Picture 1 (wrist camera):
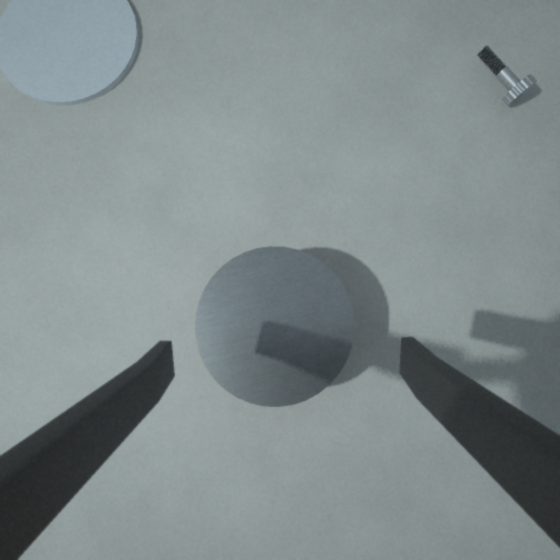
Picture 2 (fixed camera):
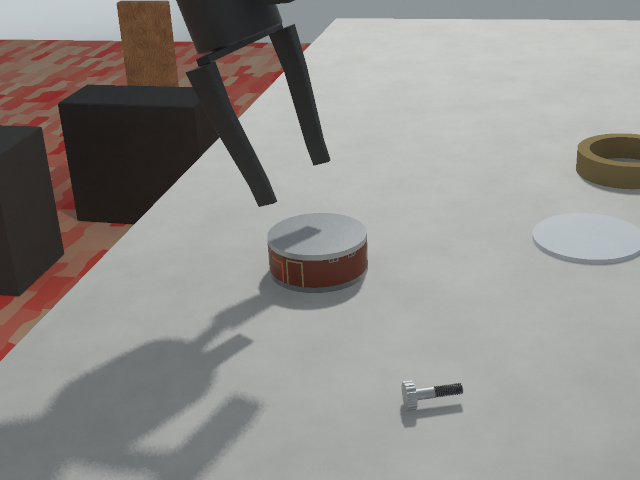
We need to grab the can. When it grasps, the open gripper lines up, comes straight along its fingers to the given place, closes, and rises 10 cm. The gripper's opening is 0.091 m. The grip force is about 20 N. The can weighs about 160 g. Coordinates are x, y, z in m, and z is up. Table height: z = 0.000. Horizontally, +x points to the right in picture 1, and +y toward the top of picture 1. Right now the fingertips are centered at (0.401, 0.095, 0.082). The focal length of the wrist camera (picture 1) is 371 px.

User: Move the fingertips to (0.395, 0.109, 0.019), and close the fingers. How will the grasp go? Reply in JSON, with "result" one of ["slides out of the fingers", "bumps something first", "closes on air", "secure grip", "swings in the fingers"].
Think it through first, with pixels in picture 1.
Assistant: Open fingertips: (197, 325) and (356, 323)
Their height above the table: 0.019 m
Way in: clear.
The fingers overlap it by 0.020 m from their tips.
Width at the pads: 0.084 m
Once gripped, the pads press on it head-on.
Weight: about 160 g
Center of mass: (275, 324)
The pads can hold that.
Answer: {"result": "secure grip"}

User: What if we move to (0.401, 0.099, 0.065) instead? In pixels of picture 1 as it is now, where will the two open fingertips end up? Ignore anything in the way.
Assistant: (184, 347) and (388, 344)

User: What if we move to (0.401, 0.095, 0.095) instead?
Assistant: (162, 362) and (411, 358)

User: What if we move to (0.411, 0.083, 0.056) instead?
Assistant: (210, 381) and (406, 378)

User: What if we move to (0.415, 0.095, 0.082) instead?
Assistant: (209, 359) and (436, 355)
